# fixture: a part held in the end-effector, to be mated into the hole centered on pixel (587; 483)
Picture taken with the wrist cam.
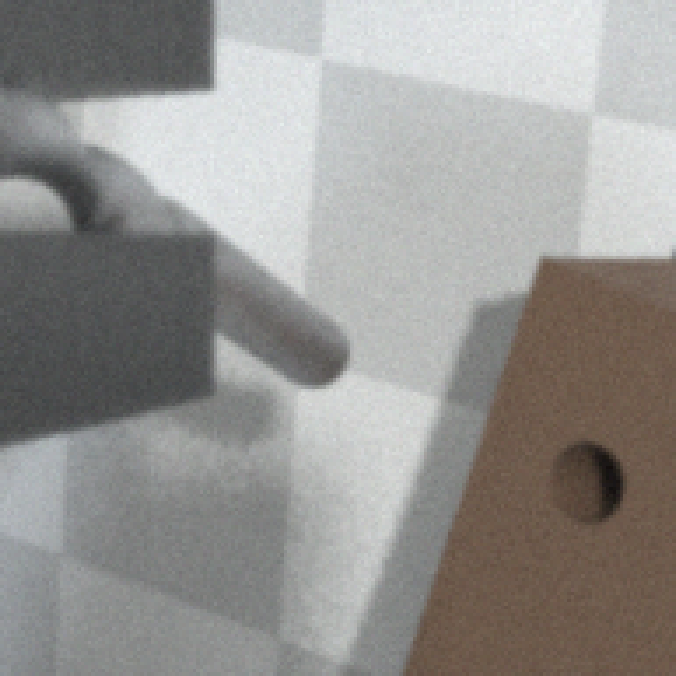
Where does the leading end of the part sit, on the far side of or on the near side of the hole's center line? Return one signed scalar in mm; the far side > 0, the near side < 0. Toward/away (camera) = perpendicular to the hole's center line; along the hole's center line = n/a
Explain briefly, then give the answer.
Leading end at (316, 354), hole at (587, 483)
Gap along the axis ≈ 15.6 mm
Pushed straight in, it lands at (459, 349)
Its miss has a component of 114.9 px to the far side
Scale that way ≈ 14.68 px/mm
Offset = 114.9 / 14.68 = 7.8 mm
Final answer: +7.8
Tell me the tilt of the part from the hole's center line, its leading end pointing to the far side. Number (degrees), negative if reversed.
+19
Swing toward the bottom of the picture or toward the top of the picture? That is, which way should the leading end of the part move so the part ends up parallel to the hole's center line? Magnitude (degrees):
Up, 11 deg
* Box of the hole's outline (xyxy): [550, 441, 625, 525]
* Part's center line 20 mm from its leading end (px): (209, 277)
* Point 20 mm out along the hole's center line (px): (408, 506)
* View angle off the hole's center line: 28 deg
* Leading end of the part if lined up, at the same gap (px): (450, 501)
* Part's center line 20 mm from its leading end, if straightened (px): (95, 363)
